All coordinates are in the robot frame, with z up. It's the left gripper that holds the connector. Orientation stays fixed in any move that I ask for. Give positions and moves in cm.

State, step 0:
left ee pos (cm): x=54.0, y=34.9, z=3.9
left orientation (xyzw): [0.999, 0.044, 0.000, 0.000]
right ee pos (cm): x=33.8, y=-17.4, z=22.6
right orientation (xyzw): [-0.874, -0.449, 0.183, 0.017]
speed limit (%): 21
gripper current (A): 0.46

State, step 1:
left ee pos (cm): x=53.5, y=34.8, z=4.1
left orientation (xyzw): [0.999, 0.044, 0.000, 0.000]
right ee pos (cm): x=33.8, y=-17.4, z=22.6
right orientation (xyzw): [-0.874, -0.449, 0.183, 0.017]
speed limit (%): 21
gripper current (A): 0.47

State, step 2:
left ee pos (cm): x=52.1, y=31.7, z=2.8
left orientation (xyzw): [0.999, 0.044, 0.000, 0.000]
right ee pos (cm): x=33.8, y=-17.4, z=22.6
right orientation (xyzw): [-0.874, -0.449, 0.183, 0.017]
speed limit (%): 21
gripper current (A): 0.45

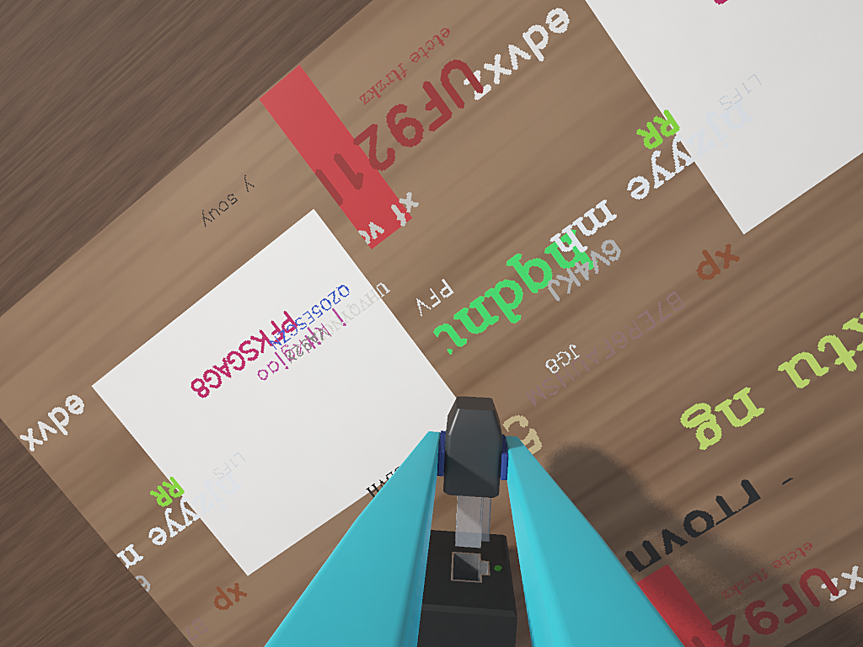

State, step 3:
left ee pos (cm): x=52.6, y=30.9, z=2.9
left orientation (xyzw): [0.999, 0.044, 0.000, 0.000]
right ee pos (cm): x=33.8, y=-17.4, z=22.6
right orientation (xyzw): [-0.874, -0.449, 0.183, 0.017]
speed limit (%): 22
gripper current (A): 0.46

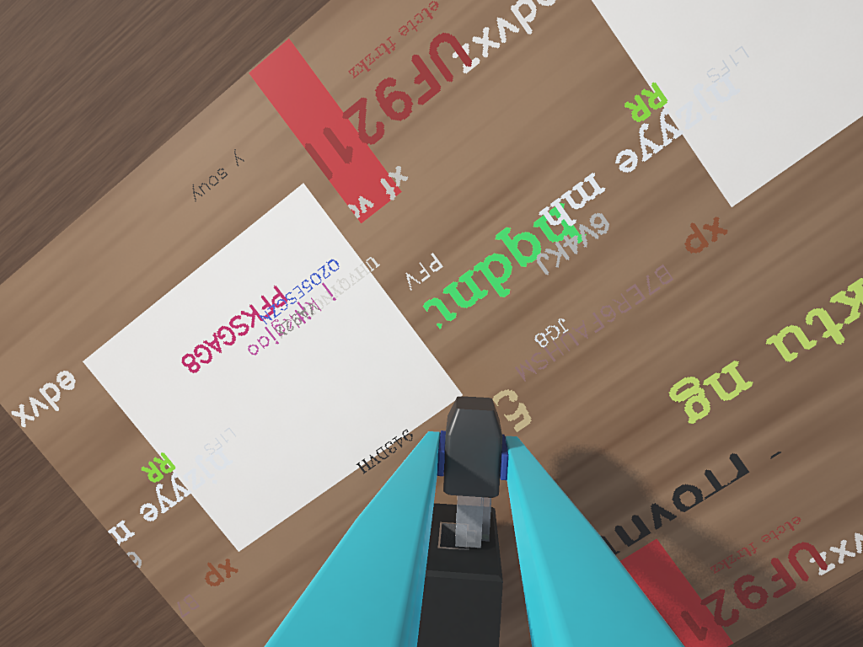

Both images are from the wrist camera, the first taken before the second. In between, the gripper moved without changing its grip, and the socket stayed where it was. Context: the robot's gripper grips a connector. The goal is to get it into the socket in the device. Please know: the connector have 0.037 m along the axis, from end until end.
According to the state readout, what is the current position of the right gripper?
x=33.8, y=-17.4, z=22.6
